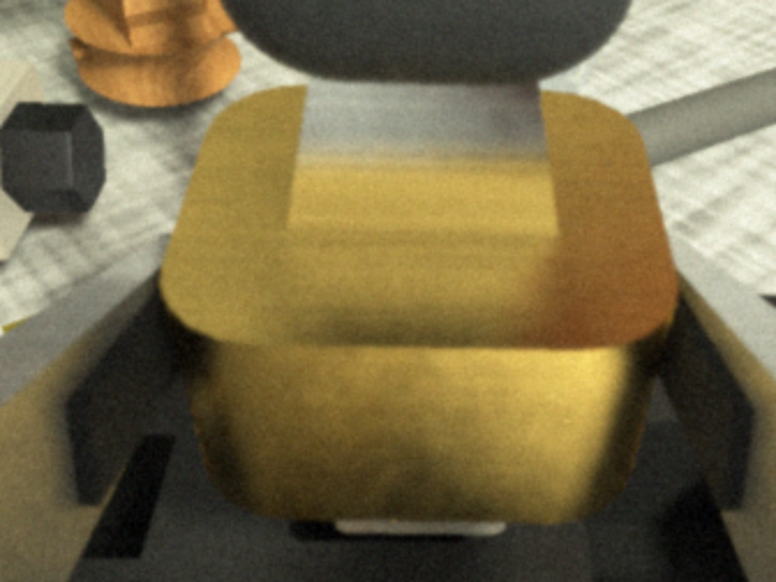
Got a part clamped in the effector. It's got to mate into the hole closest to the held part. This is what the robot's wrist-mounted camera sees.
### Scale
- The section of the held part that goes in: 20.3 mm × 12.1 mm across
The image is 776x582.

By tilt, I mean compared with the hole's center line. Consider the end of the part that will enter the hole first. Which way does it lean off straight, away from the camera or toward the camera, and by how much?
Away from the camera, 4°

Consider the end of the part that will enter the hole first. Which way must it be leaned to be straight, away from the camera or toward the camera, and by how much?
Toward the camera, 4°

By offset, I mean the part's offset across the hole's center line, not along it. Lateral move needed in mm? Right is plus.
-4.7 mm

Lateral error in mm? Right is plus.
4.7 mm
